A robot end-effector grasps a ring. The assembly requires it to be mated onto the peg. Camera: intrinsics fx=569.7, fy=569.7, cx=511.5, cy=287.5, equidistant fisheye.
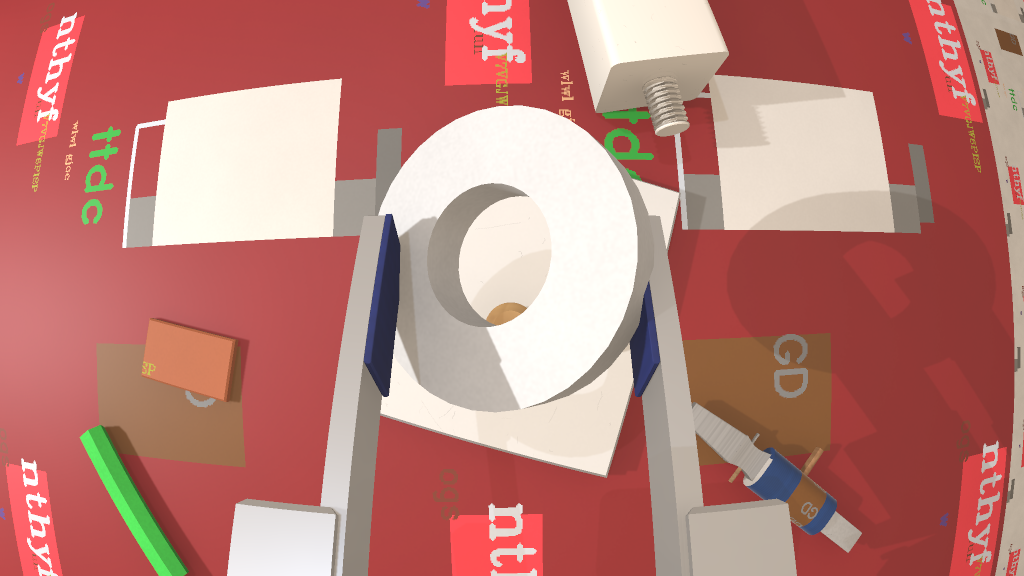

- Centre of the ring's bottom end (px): (514, 261)
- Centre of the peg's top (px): (510, 328)
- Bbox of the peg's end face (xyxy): [493, 310, 528, 345]
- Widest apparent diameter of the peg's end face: 35 px
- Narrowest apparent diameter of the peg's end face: 35 px
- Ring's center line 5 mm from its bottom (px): (499, 257)
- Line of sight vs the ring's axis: 29 degrees

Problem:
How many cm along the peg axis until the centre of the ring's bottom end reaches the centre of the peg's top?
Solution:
Can't tell exactly when looking along the axis: roughly 2.3 to 3.7 cm. A look from the side would help.
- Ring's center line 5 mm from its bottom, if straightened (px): (514, 257)
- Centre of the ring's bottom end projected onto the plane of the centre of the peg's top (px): (513, 281)

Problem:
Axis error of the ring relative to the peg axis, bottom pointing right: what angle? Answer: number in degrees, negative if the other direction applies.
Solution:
29

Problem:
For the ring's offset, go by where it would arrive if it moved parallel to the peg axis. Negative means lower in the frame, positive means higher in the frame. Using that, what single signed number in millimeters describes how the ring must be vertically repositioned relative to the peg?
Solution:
-10 mm

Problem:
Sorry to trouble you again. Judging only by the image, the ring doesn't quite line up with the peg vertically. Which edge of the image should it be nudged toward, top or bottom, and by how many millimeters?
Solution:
Bottom, 10 mm

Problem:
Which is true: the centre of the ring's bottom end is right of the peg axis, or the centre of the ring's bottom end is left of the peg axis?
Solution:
Right
